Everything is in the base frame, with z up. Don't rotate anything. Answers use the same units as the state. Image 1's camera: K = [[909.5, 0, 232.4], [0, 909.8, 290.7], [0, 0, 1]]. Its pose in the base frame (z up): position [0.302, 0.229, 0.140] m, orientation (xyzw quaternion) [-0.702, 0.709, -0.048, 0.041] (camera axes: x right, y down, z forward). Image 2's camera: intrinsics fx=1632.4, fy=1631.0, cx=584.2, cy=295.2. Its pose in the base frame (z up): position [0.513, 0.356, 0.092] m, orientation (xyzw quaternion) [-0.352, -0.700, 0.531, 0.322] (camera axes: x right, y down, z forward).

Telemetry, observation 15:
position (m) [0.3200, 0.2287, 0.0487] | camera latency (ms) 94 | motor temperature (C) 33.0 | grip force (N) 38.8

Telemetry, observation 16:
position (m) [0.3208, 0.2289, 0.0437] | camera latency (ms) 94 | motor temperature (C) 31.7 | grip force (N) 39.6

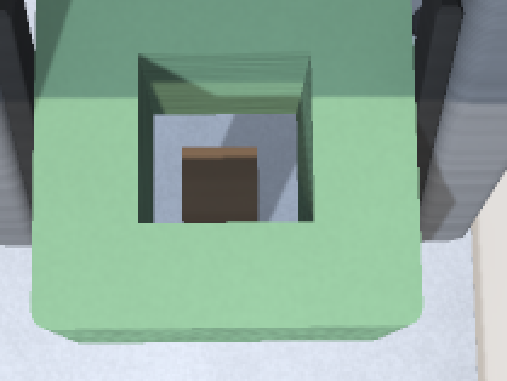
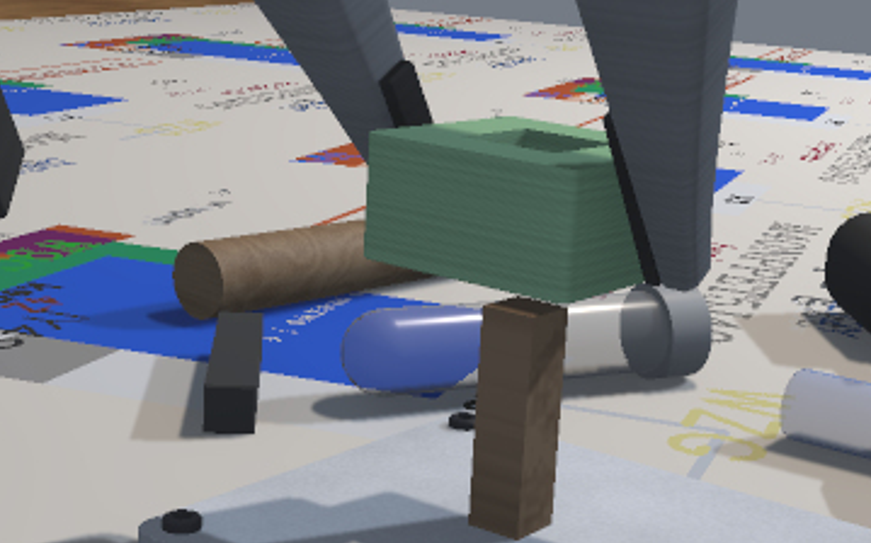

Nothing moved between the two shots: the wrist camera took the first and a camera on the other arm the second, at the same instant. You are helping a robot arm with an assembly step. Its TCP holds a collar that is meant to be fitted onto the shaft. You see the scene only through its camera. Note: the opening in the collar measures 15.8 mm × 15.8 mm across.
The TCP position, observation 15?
[0.3200, 0.2287, 0.0487]
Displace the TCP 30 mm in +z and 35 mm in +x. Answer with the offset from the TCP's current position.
[0.0350, 0.0000, 0.0300]
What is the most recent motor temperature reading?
31.7 C
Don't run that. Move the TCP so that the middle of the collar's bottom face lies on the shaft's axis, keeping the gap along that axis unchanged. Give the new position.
[0.3224, 0.2295, 0.0437]
